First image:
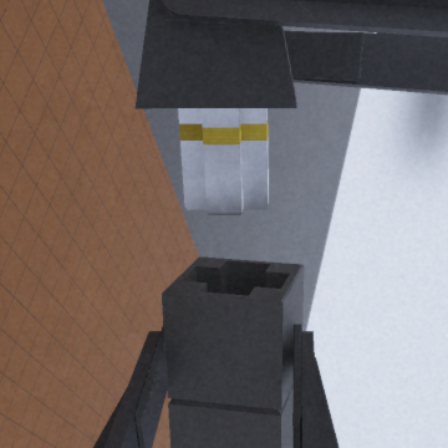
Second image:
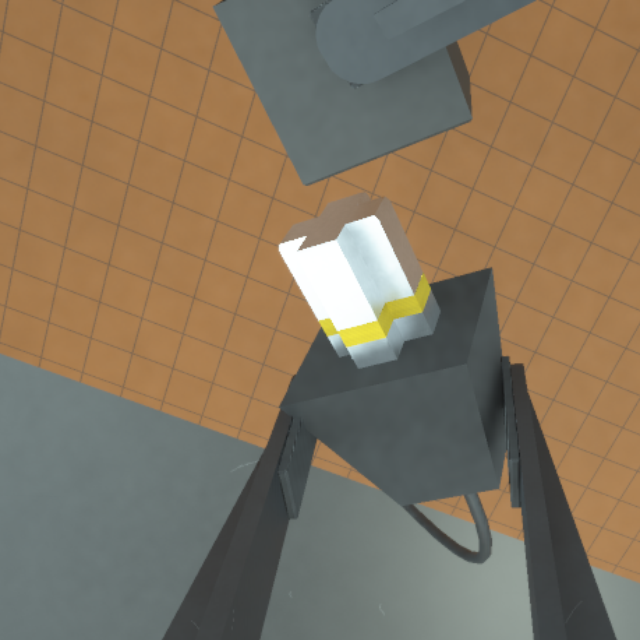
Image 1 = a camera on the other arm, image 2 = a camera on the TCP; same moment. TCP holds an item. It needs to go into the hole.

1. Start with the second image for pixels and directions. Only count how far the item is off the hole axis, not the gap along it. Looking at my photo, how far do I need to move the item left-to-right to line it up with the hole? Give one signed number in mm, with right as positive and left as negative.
+14 mm
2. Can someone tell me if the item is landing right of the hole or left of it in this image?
It's landing left of it.
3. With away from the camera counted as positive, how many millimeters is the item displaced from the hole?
9 mm
